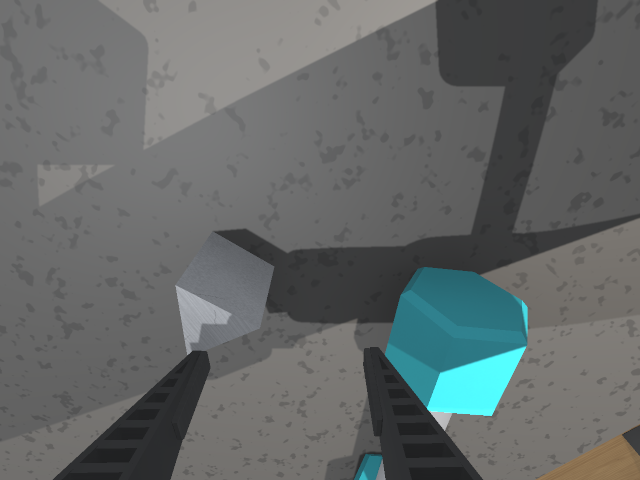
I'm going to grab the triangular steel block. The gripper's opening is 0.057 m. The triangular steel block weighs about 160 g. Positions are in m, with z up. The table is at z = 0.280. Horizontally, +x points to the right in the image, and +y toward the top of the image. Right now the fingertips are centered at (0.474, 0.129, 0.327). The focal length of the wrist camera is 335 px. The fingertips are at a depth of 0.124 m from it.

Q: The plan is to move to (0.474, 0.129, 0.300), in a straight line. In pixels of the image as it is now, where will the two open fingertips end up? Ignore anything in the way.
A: (227, 312) and (356, 310)

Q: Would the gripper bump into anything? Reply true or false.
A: true

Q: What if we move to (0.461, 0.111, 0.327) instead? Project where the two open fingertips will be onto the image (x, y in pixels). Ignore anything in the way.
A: (184, 392) and (328, 390)

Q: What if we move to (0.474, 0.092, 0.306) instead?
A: (233, 384) and (353, 382)

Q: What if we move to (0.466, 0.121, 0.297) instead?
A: (213, 323) and (337, 320)
